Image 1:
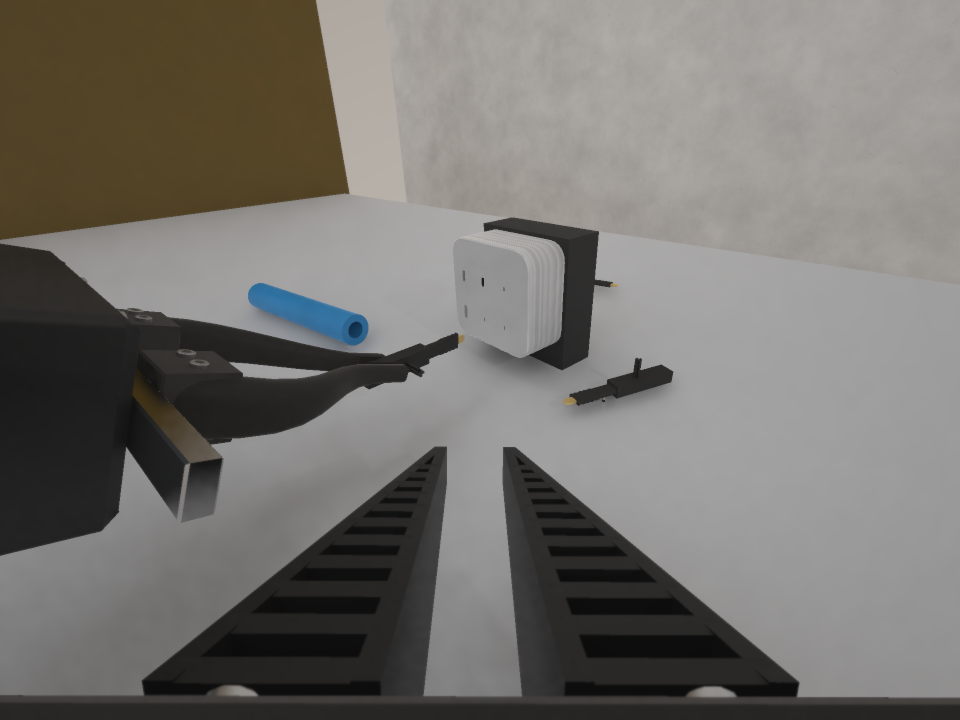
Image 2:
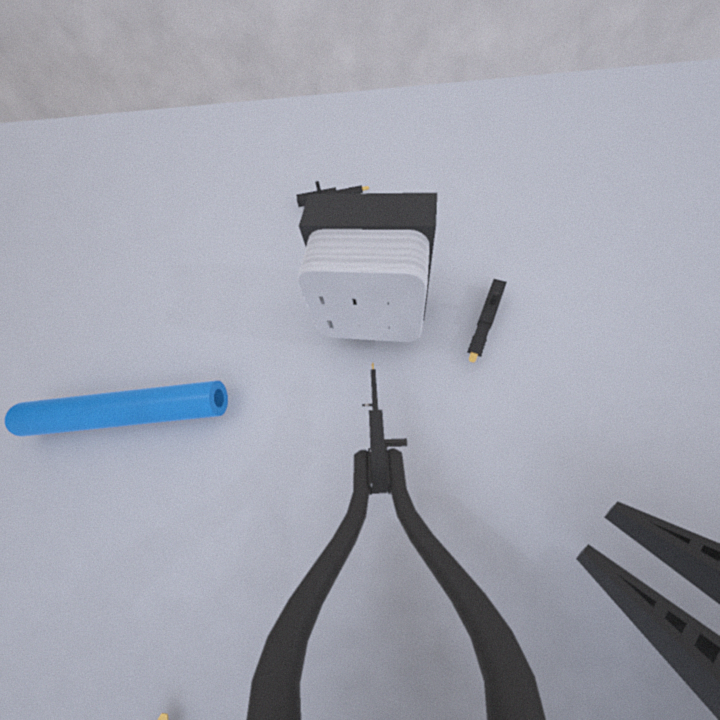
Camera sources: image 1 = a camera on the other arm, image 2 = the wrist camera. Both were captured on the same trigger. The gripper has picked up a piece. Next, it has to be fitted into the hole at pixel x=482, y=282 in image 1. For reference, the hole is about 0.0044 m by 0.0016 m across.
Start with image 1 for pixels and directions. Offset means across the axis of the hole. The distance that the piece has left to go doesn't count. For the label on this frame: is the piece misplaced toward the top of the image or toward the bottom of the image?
Bottom
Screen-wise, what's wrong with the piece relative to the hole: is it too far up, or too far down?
It's too far down on the screen.
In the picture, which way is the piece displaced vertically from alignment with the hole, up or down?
Down
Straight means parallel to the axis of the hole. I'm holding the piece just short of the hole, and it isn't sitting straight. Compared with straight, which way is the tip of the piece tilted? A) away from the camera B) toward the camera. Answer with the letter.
A
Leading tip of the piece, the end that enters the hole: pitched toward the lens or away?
Away
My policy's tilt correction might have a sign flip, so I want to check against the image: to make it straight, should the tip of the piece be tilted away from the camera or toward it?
The tip should be tilted toward the camera.
